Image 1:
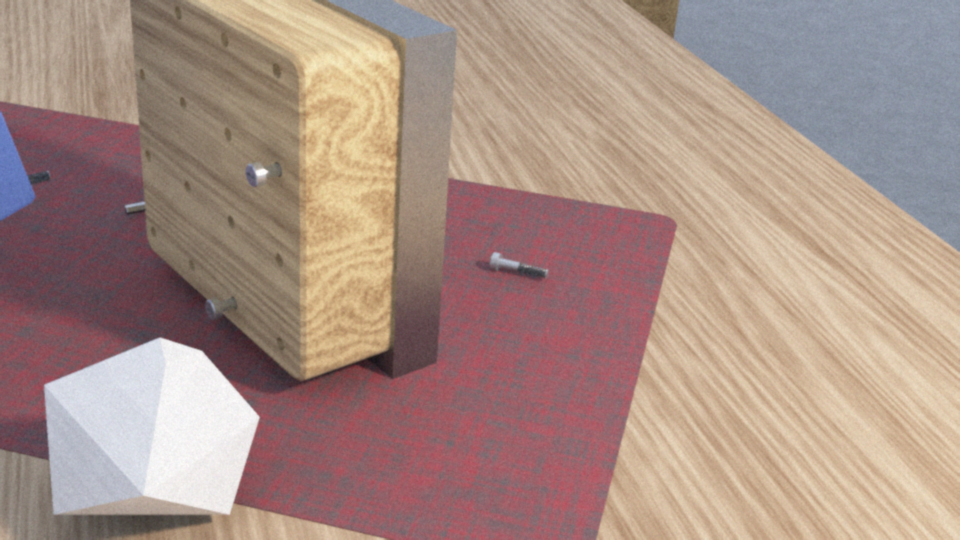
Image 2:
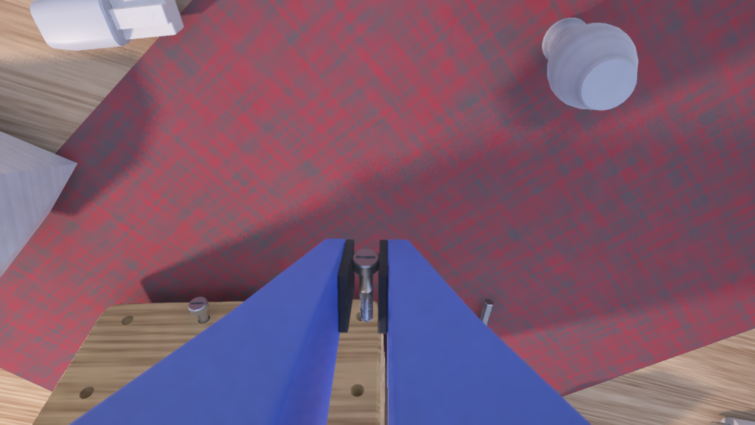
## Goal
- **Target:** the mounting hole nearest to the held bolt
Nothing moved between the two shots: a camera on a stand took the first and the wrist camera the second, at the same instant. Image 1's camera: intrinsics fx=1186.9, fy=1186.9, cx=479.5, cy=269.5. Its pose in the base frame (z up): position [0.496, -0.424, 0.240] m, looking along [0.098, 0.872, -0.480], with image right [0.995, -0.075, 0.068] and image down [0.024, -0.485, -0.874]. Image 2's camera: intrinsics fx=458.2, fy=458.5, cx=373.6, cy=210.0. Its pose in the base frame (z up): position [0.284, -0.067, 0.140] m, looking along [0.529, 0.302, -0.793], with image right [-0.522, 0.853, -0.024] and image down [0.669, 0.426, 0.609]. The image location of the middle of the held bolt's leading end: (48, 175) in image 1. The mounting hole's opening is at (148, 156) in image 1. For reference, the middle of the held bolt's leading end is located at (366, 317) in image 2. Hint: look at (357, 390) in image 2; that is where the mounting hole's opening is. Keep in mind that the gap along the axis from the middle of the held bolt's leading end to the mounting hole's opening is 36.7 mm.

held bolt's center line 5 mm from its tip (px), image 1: (35, 178)
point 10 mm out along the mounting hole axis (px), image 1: (123, 161)
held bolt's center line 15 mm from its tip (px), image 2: (366, 281)
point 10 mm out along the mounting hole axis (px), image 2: (355, 373)
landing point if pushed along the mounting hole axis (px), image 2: (373, 385)
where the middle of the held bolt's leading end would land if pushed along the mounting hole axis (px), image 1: (142, 155)
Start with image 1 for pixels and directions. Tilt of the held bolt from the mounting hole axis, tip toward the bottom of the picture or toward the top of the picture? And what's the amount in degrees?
0.6° down
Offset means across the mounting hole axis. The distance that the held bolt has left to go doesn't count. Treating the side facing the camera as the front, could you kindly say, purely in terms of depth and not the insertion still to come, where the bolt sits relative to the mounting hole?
Behind it
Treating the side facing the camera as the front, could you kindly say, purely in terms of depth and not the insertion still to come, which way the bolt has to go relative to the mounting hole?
Toward the front
